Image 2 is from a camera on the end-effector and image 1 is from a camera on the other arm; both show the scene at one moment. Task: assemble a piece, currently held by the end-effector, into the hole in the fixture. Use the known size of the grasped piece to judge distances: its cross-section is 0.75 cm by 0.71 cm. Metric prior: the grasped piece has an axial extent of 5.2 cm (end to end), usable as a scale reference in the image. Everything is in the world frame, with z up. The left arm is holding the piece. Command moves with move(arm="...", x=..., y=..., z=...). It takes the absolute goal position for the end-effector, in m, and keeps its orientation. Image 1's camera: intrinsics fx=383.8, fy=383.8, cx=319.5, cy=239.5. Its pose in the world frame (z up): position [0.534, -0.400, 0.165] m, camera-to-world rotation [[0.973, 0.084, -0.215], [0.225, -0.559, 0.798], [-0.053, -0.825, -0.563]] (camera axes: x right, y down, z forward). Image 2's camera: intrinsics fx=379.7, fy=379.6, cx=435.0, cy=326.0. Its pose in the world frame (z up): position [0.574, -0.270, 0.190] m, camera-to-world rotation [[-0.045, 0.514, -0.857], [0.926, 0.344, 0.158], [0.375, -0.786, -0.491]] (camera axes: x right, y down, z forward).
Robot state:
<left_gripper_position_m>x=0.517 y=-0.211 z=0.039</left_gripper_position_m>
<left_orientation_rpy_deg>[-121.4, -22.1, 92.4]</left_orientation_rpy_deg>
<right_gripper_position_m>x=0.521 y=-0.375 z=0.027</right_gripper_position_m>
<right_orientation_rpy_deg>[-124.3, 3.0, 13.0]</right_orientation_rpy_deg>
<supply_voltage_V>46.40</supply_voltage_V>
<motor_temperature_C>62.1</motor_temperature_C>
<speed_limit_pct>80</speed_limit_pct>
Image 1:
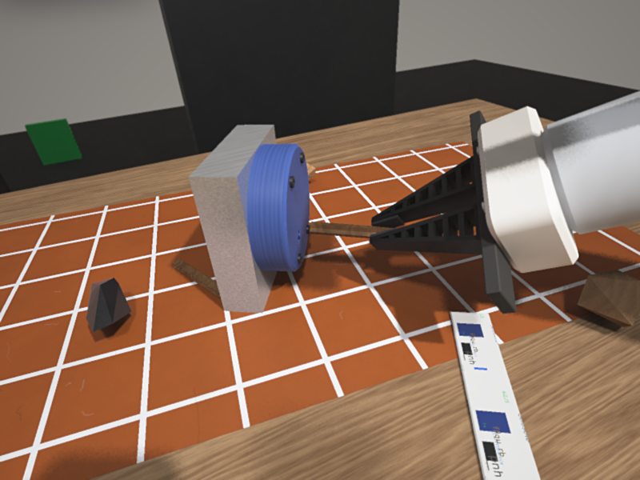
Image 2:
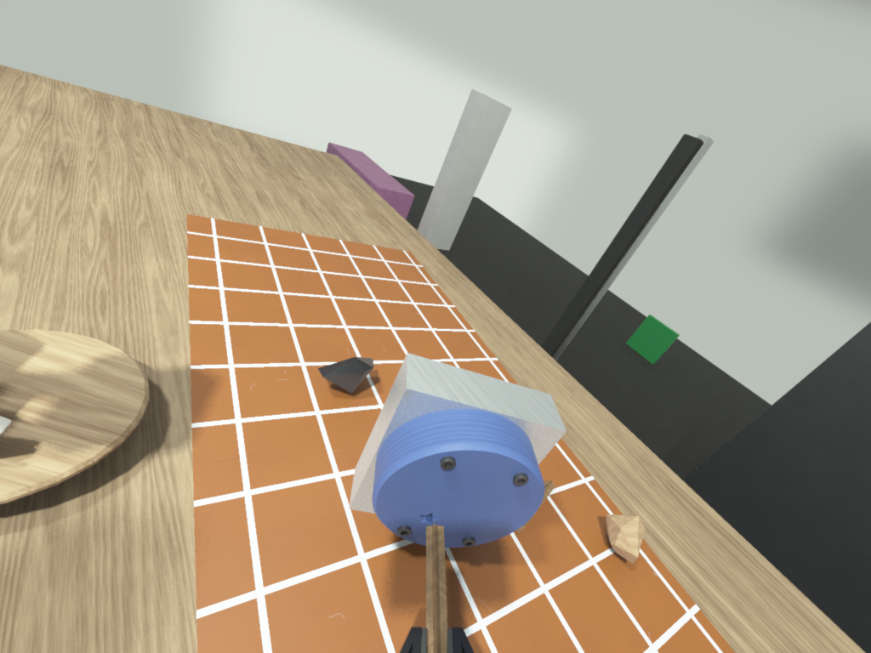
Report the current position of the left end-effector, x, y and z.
x=0.517 y=-0.211 z=0.039
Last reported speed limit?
80%
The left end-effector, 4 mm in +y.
move(arm="left", x=0.517, y=-0.207, z=0.039)
